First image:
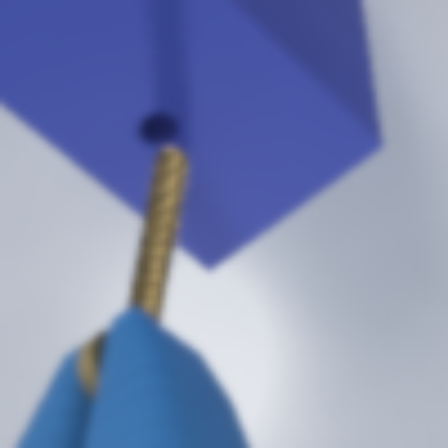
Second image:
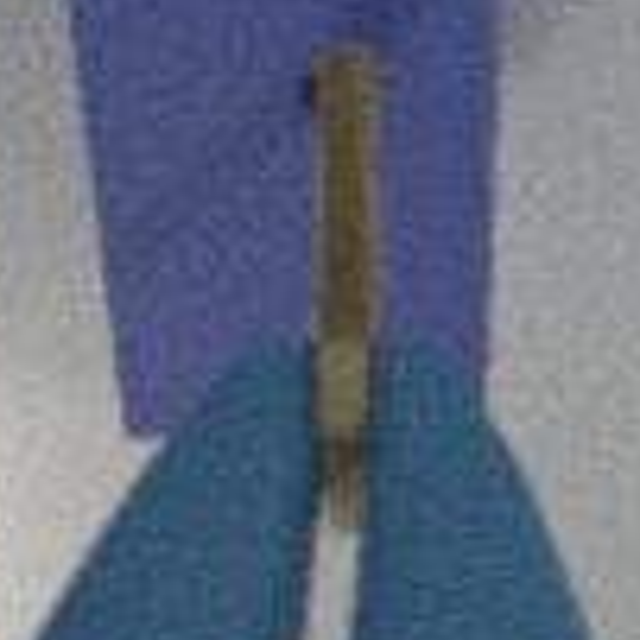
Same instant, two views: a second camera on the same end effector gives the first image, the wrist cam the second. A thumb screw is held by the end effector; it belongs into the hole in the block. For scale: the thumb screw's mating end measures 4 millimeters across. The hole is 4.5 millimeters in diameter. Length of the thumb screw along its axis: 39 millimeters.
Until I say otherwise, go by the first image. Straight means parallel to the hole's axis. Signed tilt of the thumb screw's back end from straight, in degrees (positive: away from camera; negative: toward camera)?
+3.3°
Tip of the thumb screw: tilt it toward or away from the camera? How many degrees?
Away, 3.3°
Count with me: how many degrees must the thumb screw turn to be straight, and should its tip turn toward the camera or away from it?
3.3 degrees, away from the camera.
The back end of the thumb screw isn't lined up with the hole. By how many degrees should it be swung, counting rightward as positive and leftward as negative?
+3.1°
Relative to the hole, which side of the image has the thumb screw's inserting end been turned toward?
Right
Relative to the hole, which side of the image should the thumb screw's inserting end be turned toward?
Left
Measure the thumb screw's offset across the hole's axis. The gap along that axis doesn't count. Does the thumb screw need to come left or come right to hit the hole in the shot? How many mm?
Left, 1.8 mm
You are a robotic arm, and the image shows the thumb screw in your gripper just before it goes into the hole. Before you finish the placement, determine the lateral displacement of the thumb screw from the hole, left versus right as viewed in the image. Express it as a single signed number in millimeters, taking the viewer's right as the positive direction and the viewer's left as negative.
+1.8 mm
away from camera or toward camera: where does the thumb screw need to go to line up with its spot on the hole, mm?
toward camera, 3.0 mm
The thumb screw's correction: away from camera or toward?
Toward the camera.
